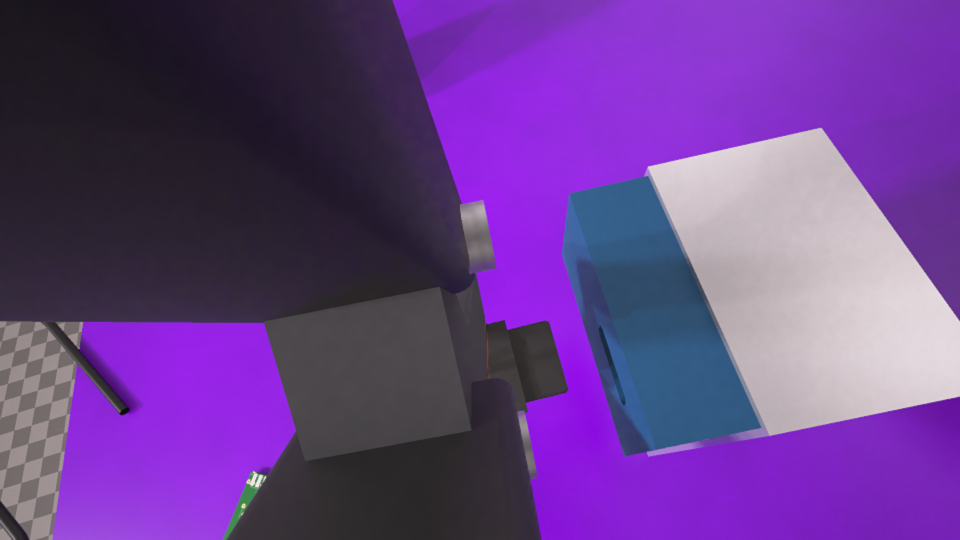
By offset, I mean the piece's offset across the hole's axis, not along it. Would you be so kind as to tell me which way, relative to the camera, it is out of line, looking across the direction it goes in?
Toward the camera

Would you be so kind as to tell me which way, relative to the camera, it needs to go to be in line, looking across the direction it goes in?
Away from the camera

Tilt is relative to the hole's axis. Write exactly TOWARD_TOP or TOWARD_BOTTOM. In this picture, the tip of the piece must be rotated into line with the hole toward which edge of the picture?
TOWARD_BOTTOM

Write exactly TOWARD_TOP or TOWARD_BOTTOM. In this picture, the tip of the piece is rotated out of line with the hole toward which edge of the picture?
TOWARD_TOP

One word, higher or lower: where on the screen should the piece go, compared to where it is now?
lower

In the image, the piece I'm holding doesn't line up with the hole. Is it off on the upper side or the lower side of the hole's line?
upper
